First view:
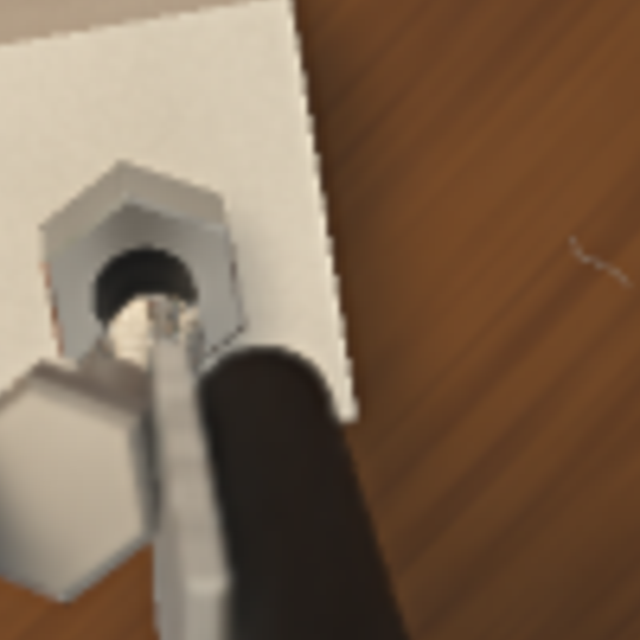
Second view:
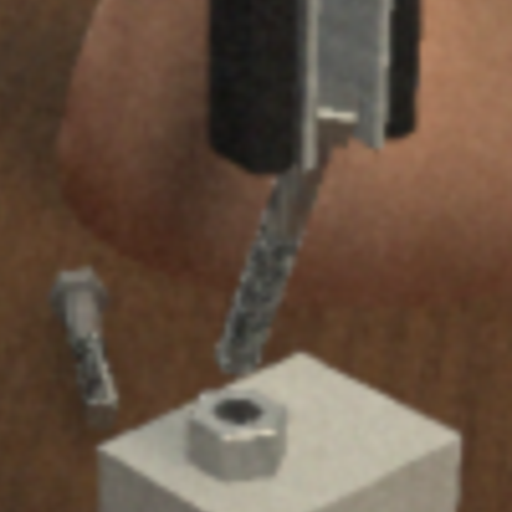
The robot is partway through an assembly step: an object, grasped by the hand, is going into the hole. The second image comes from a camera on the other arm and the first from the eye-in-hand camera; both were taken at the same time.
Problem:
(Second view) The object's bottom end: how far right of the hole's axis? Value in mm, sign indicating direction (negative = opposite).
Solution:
0

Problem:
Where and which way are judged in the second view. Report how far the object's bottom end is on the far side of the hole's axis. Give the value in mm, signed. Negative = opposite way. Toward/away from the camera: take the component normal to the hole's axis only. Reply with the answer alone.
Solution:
0

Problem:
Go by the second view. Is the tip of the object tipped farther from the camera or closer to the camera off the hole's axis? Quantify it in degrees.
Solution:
Farther, 4°

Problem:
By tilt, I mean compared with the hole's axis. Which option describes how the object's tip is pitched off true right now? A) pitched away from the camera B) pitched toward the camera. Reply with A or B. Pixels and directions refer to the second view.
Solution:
A

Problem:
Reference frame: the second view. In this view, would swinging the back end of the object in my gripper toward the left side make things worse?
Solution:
No

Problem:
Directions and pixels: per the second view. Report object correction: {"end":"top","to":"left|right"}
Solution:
{"end":"top","to":"left"}
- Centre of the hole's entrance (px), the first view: [144, 296]
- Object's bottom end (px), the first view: [160, 340]
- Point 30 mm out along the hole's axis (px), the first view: [171, 490]
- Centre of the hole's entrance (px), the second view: [237, 411]
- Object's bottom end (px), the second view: [234, 363]
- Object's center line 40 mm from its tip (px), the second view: [320, 117]
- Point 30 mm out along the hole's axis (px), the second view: [240, 217]
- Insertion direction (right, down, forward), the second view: [0.06, 0.91, 0.42]
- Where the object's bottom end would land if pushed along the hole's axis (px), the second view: [234, 412]
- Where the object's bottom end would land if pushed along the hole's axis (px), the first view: [153, 296]
